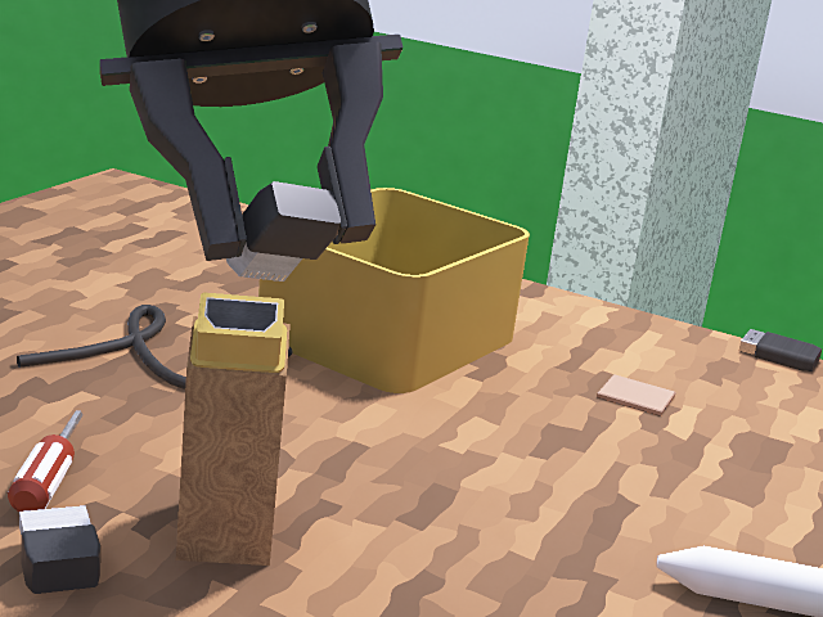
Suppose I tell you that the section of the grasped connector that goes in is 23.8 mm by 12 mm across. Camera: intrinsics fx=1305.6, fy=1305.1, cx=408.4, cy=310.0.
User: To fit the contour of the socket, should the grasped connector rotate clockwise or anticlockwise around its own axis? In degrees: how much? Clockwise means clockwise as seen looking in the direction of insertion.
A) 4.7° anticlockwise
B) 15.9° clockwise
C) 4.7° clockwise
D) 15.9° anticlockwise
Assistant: B
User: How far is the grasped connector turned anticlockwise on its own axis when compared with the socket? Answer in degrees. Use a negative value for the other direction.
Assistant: 15.9
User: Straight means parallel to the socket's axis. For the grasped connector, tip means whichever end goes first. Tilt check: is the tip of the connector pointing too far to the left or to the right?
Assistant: left
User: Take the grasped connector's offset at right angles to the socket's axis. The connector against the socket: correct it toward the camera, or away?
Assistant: toward the camera
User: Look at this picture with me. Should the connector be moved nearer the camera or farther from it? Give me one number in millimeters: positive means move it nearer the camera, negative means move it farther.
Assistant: +2.9 mm
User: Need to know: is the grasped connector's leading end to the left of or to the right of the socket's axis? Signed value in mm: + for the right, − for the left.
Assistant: 4.8
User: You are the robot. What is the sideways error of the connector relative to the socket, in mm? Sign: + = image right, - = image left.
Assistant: +4.8 mm
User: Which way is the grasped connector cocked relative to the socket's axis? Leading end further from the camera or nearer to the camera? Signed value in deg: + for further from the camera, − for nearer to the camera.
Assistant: 0.7
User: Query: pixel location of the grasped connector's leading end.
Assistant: (258, 264)
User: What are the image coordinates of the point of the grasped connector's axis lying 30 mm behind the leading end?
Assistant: (299, 212)
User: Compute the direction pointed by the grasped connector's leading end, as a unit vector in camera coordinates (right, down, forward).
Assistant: [-0.51, 0.53, 0.67]
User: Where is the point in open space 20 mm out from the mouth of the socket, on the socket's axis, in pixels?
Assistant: (243, 278)
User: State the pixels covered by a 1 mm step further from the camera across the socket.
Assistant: 2.3
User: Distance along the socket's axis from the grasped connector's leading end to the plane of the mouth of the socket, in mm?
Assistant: 24.3 mm
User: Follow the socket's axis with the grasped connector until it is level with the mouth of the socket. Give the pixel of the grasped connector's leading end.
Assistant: (255, 309)
